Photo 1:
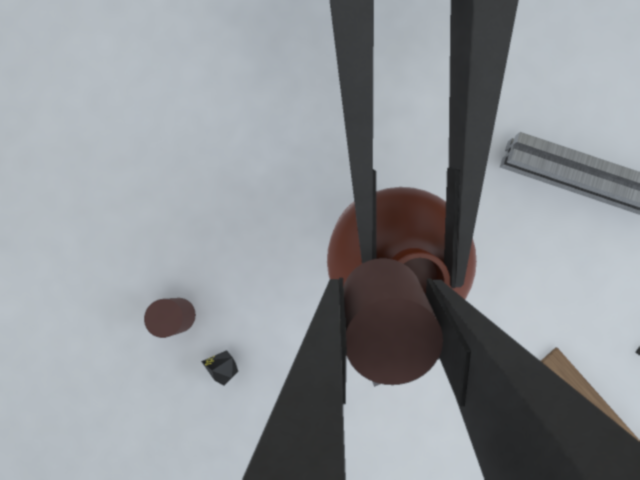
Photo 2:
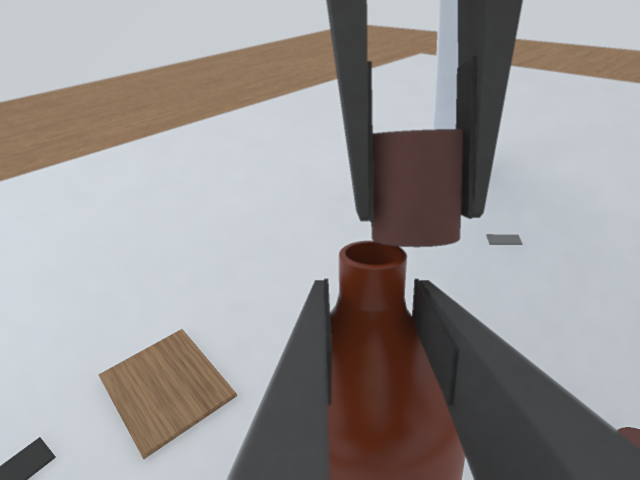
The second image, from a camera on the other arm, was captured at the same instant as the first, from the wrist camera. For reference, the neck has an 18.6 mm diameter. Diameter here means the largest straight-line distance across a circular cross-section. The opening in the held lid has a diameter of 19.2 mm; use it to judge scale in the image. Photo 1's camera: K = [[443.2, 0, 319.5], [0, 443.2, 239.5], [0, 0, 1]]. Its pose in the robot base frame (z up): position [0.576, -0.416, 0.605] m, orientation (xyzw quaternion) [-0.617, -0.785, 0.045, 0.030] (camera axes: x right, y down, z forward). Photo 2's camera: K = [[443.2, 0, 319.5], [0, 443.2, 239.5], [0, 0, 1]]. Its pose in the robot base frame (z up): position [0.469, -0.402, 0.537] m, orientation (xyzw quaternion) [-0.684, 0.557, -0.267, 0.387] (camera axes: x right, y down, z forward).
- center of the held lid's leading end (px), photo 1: (381, 295)
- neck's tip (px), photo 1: (419, 281)
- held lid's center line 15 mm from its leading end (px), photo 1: (387, 317)
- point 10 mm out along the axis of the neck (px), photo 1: (425, 288)
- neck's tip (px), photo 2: (372, 253)
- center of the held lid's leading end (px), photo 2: (415, 238)
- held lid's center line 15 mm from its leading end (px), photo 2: (415, 184)
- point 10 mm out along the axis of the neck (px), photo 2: (373, 218)
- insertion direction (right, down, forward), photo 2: [0.02, 0.92, 0.39]
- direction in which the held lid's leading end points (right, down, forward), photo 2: [0.04, 0.98, 0.19]
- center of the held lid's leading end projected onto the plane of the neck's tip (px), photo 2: (414, 247)
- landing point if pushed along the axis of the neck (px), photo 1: (380, 293)
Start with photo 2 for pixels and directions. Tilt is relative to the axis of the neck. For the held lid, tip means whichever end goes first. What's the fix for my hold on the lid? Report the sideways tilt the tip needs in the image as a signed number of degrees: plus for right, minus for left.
-3°
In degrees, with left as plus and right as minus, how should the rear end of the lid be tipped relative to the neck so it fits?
-3°
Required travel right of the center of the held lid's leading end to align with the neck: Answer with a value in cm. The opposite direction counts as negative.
-1.13
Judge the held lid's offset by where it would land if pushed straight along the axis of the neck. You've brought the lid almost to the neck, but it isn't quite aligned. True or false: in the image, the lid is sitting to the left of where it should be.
False
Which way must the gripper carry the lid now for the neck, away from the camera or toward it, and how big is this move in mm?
Toward the camera, 5.6 mm.
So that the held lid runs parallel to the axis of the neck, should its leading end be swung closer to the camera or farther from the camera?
farther
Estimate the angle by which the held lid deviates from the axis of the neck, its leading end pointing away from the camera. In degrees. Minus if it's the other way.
-12
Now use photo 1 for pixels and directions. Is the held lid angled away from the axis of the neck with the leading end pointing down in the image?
no
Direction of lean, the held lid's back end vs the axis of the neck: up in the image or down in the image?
down
